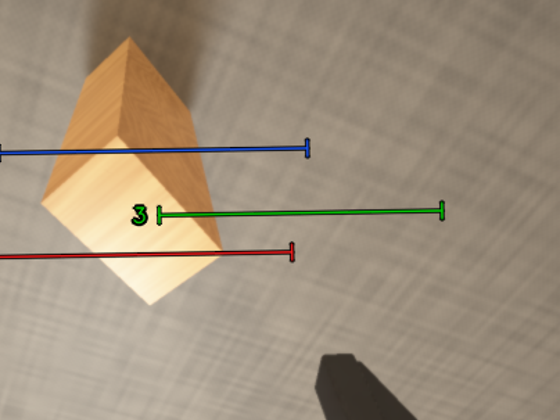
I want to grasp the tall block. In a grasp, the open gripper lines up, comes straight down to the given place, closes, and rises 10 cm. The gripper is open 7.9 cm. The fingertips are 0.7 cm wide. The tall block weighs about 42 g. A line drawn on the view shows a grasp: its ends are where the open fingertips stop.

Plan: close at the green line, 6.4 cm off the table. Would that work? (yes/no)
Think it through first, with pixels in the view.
Open fingertips: (159, 215) and (442, 210)
Way in: a finger hits the tall block at (160, 297).
Answer: no
